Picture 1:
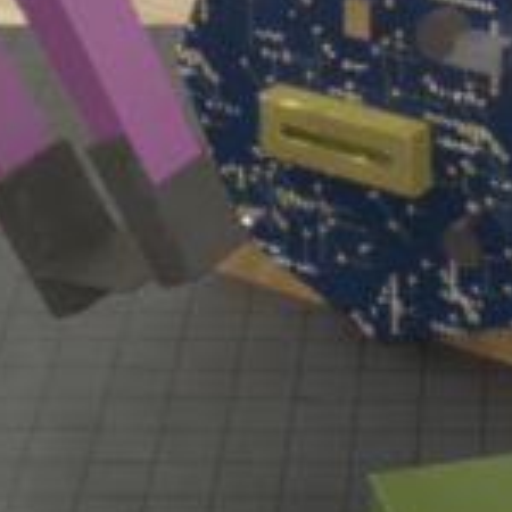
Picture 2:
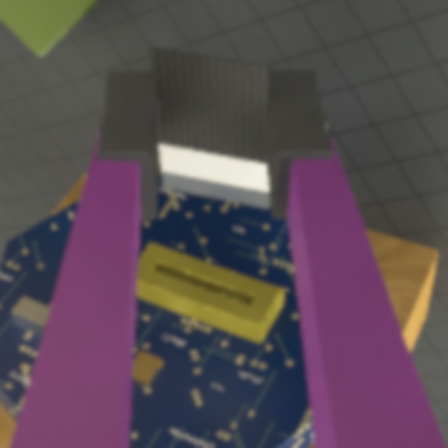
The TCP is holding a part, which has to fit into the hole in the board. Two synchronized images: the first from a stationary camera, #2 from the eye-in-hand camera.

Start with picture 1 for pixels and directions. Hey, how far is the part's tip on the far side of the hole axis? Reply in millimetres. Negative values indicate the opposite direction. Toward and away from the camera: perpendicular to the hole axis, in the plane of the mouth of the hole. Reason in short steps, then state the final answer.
Picture 1: tip at (217, 205), hole at (333, 145)
Picture 2: tip at (216, 196), hole at (203, 282)
Let g be the gap along the axis, d the offset away from picture 1's camera, and s the offset downward in picture 1
s ≈ -0.6 mm
In picture 1 it looks 18.2 mm out along the axis: 0.69 g + 0.73 d = 18.2
In picture 2 it looks 3.1 mm across the axis (right is positive): 1.0 d - 0.1 s = 3.1
Solving: g = 23.2 mm, d = 3.0 mm
Final answer: 3.0

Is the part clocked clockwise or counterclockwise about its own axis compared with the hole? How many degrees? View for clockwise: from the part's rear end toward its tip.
9° counterclockwise

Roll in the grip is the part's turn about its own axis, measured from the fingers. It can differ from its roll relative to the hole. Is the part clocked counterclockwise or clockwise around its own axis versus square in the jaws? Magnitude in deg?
19° clockwise

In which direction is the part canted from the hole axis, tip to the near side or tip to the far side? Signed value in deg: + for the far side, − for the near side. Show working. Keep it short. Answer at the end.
If it were straight, the part would be seen about 46° from end-on
It's seen about 46° from end-on
Its rear end leans 46 - 46 = 0°
Final answer: 0
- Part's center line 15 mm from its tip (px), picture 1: (148, 244)
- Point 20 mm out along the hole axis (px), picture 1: (247, 193)
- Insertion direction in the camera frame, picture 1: [0.57, -0.39, 0.72]
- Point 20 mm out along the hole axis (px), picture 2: (198, 209)
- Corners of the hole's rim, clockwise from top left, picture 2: (158, 261), (254, 296), (250, 304), (153, 268)
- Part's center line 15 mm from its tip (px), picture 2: (212, 130)
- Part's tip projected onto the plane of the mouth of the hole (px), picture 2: (220, 282)
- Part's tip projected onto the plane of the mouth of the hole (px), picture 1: (318, 149)
